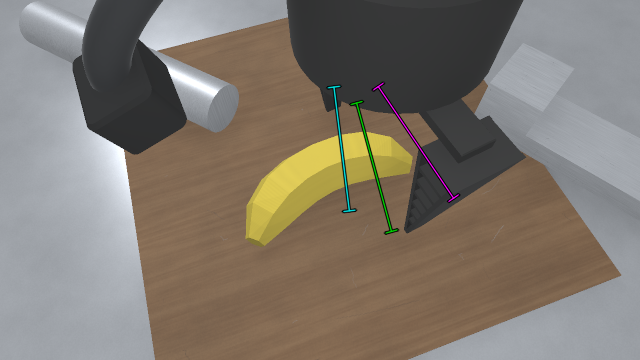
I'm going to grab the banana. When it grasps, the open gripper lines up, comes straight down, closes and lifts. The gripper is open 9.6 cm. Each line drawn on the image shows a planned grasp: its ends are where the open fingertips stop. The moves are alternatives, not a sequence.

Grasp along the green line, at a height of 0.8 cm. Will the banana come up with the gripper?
Yes

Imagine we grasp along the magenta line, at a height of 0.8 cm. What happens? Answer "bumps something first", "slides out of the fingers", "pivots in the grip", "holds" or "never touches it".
never touches it
